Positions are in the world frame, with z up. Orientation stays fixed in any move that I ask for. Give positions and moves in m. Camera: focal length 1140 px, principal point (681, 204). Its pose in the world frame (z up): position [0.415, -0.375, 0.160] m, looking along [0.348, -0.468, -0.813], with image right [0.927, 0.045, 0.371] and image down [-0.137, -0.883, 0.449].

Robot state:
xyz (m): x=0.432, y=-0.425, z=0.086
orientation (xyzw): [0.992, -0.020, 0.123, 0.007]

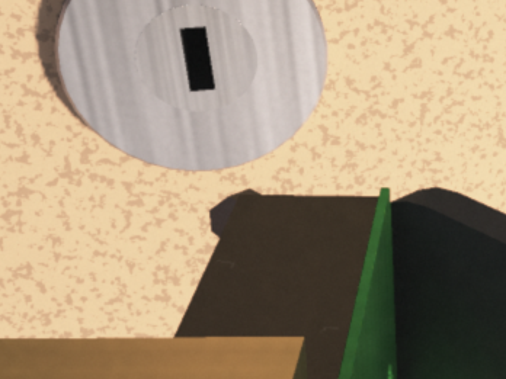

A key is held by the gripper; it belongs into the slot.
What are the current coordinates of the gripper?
x=0.432, y=-0.425, z=0.086
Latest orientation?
[0.992, -0.020, 0.123, 0.007]
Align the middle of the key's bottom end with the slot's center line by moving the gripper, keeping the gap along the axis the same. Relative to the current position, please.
x=-0.001, y=0.000, z=0.000
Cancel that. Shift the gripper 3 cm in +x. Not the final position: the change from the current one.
x=0.030, y=0.000, z=0.000
